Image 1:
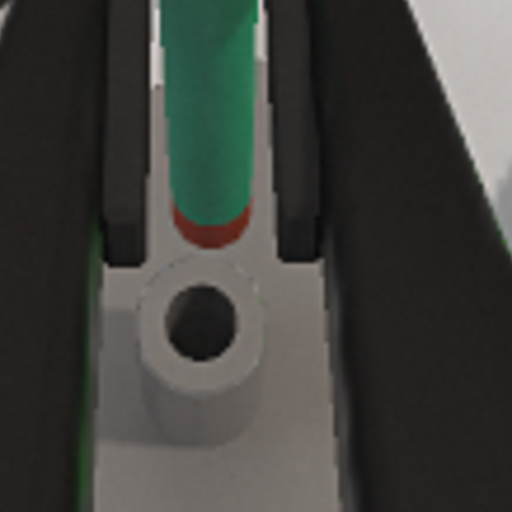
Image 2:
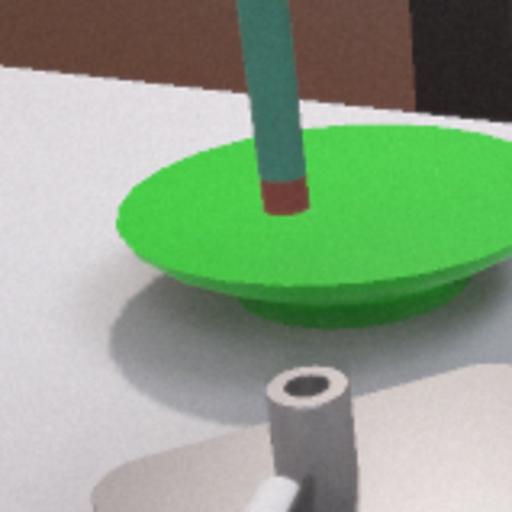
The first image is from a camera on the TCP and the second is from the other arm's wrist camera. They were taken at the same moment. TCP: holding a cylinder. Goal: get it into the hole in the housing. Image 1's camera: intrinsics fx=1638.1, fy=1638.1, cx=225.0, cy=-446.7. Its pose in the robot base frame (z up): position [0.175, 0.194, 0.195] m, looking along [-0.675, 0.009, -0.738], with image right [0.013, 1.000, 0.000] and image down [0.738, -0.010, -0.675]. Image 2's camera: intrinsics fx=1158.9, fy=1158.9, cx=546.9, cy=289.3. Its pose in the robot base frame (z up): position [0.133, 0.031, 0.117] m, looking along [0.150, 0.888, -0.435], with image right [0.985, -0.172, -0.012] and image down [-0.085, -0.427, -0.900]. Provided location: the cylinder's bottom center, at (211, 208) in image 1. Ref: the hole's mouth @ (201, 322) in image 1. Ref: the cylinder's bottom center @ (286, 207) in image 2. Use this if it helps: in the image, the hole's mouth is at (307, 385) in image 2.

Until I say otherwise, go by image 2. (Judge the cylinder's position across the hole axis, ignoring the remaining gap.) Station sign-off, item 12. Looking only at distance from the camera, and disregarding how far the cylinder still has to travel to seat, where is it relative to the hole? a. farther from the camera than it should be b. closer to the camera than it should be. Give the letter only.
a

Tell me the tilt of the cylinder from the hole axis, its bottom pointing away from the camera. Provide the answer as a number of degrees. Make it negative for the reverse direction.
0
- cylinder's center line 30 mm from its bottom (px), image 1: (208, 49)
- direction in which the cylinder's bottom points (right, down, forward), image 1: [0.00, 0.68, 0.74]
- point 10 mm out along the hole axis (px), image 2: (300, 329)
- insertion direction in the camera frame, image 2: [0.01, 0.90, 0.43]
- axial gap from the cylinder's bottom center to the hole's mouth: 29.5 mm
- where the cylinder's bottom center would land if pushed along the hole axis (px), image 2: (307, 381)
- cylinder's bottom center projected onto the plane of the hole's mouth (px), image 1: (213, 322)
